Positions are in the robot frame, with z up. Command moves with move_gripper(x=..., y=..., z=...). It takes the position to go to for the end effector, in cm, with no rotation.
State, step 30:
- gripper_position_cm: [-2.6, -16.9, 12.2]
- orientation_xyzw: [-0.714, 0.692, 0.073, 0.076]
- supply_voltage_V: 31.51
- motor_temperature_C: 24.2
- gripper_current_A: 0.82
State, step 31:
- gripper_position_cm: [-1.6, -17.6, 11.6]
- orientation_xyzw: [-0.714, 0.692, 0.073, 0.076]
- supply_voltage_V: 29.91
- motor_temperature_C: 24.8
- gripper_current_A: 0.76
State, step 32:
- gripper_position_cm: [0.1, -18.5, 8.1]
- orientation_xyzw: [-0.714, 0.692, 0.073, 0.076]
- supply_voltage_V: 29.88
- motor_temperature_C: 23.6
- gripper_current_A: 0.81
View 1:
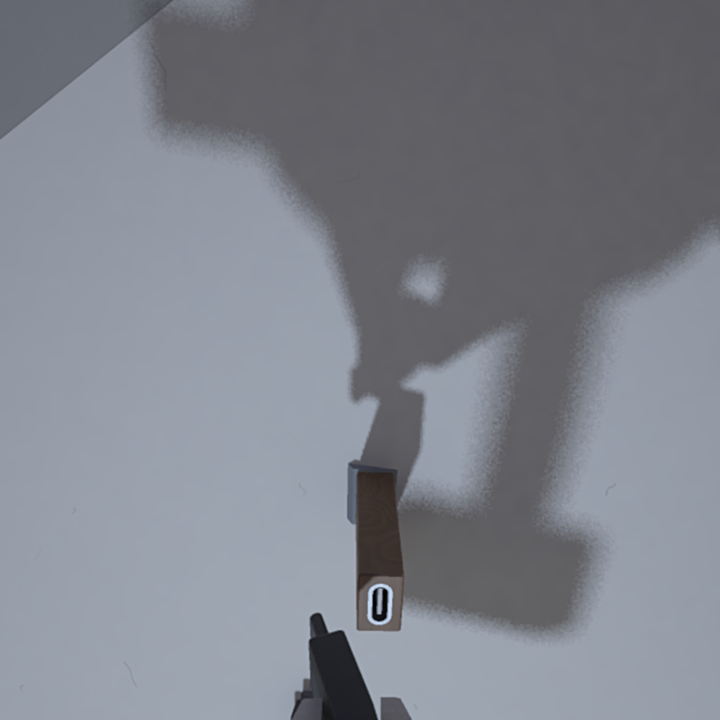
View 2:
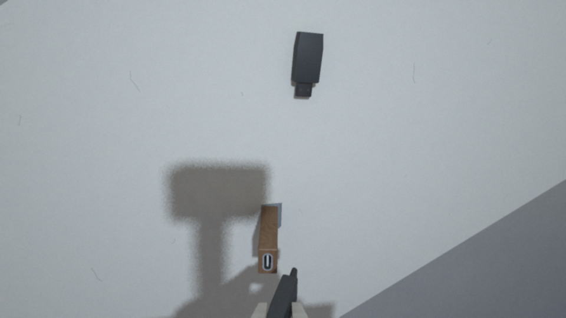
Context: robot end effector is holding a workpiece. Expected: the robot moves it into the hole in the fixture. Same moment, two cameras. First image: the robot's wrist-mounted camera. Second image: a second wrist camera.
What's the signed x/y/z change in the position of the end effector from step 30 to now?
[2.7, -1.6, -4.1]
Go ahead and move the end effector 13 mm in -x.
move_gripper(x=-1.2, y=-18.5, z=8.1)
